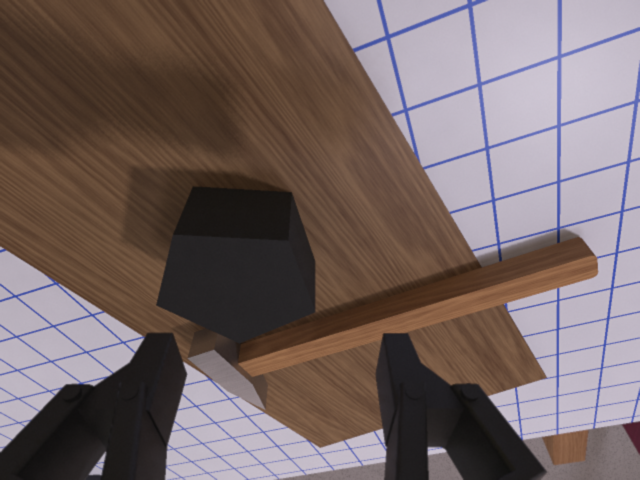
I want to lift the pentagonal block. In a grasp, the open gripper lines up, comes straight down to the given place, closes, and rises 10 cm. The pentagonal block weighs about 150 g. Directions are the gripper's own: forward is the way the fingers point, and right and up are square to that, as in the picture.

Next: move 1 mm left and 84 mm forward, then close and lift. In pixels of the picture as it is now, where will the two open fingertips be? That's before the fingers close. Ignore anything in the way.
[223, 204] and [356, 205]

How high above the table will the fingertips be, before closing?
14 mm

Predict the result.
A finger hits the pentagonal block on the way in.
